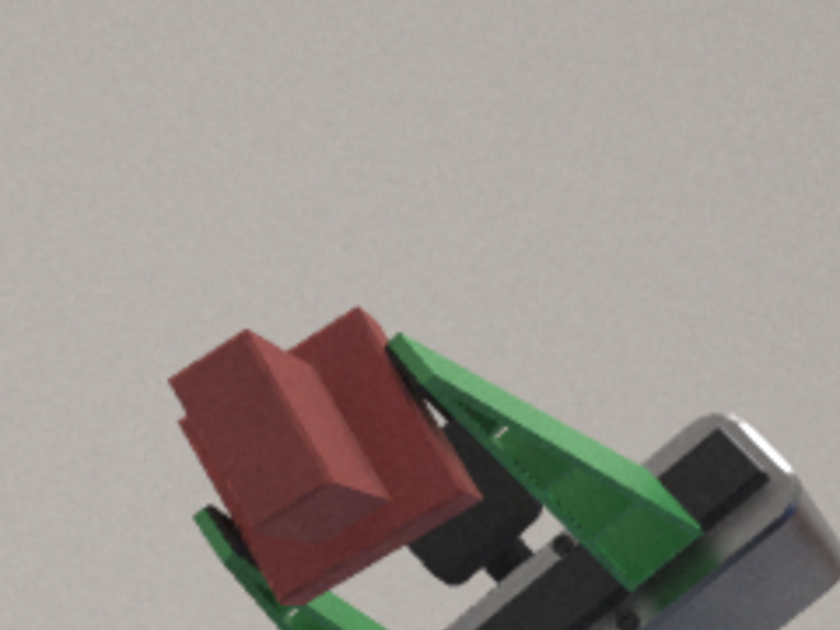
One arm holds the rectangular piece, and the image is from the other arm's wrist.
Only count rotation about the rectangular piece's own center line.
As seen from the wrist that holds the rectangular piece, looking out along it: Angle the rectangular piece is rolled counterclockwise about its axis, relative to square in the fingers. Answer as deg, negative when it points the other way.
10
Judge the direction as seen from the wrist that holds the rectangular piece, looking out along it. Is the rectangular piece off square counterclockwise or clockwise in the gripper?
Counterclockwise
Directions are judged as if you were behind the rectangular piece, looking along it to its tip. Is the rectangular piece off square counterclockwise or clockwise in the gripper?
Counterclockwise
